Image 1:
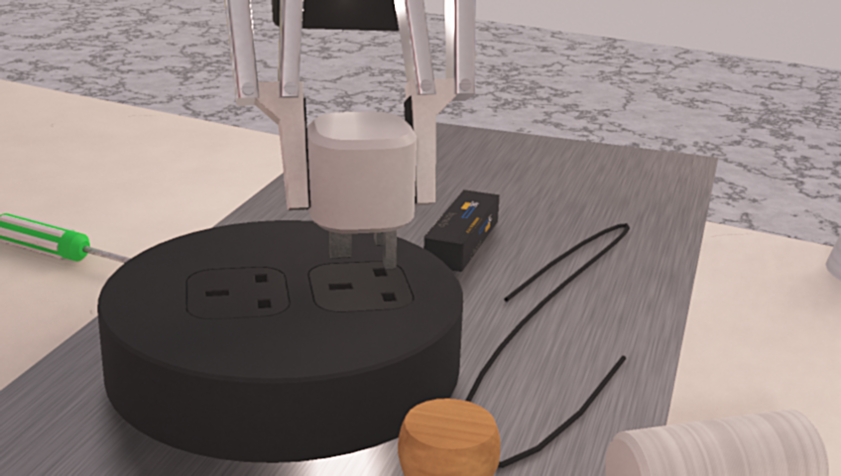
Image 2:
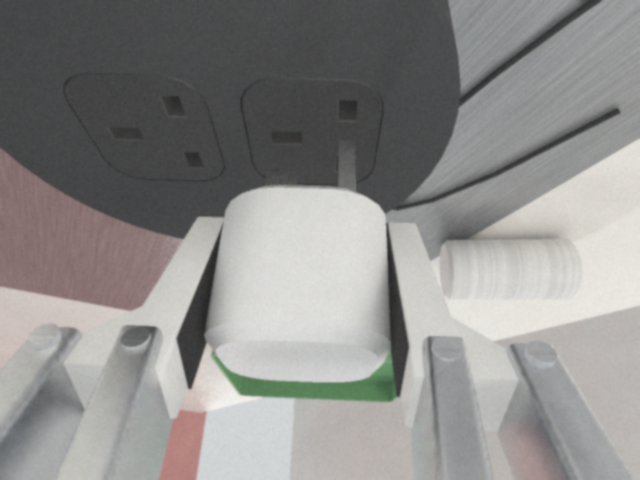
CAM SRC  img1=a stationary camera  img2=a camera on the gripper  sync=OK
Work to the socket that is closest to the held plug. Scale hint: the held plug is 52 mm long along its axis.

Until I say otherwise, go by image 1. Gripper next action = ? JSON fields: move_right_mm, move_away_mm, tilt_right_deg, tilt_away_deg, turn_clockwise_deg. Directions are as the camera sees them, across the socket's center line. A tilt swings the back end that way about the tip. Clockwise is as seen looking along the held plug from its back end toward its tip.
{"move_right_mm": 0.1, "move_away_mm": 0.0, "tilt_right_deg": 0, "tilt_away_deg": 0, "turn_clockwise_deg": 0}
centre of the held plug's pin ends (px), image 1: [360, 255]
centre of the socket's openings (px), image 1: [359, 285]
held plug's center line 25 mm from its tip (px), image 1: [360, 194]
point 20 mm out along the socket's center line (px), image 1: [360, 237]
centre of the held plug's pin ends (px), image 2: [310, 174]
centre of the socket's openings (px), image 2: [312, 139]
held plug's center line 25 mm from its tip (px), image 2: [305, 254]
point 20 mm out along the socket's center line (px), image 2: [309, 196]
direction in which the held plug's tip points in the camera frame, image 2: [0.04, -0.87, 0.50]
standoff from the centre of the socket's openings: 12.6 mm
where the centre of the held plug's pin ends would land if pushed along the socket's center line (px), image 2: [312, 139]
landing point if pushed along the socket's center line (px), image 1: [359, 285]
